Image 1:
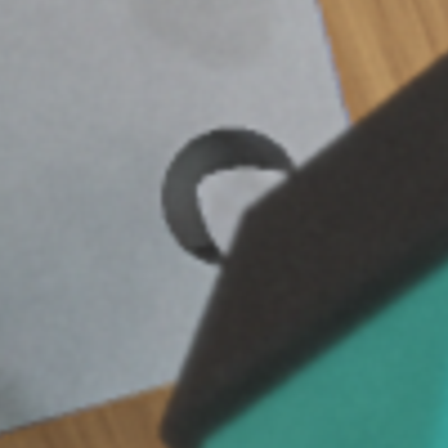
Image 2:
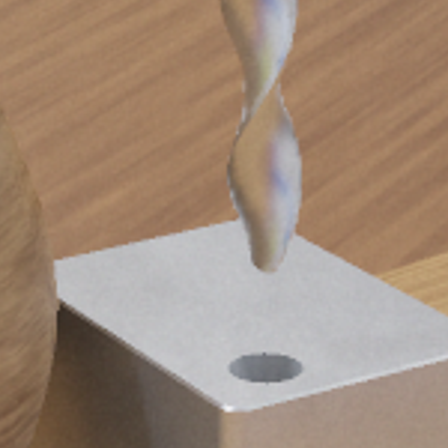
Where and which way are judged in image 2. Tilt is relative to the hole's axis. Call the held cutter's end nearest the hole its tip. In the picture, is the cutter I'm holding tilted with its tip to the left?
No

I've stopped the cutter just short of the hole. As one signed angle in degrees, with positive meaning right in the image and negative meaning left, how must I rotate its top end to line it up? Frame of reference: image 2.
3°

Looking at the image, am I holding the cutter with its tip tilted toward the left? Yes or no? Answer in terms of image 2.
No

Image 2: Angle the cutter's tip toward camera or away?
toward

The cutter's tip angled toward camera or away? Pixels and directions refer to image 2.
away
